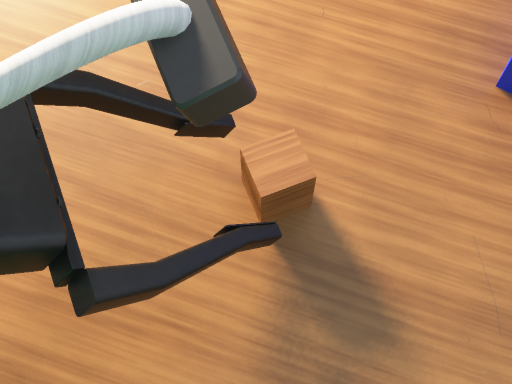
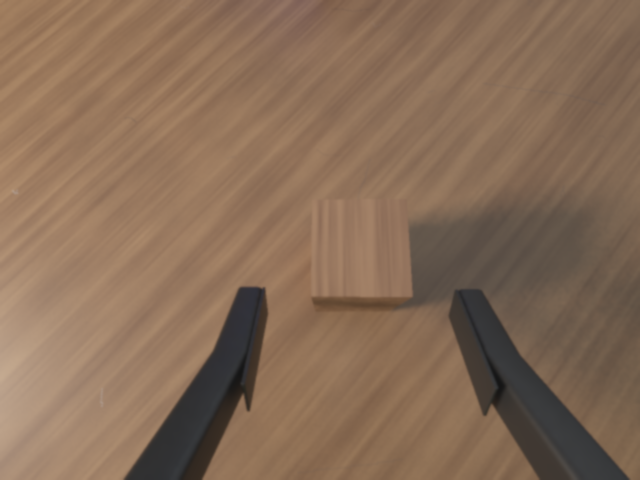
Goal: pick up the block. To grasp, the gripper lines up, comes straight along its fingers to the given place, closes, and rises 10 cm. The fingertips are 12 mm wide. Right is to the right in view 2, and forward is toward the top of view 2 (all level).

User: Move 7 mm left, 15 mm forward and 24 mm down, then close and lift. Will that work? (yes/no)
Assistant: yes

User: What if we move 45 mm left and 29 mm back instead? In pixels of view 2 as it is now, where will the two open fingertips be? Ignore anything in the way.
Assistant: [117, 395] and [311, 399]
